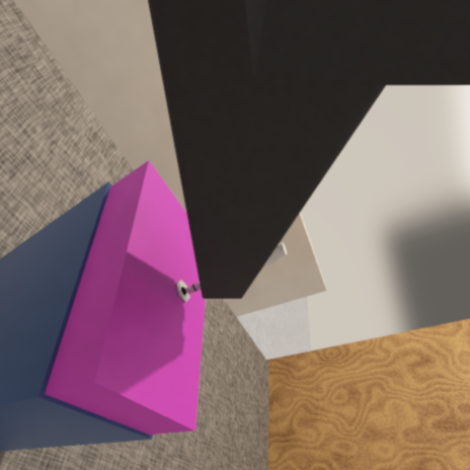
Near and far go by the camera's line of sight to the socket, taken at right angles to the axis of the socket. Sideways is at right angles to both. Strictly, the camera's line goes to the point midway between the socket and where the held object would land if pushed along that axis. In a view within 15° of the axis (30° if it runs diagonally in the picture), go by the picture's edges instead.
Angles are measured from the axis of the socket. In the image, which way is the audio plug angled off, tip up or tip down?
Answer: Tip down
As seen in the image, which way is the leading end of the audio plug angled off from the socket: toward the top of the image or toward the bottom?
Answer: bottom
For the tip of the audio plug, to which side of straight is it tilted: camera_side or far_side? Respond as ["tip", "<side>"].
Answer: ["tip", "camera_side"]
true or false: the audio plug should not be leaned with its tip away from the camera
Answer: false
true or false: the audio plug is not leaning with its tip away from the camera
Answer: true
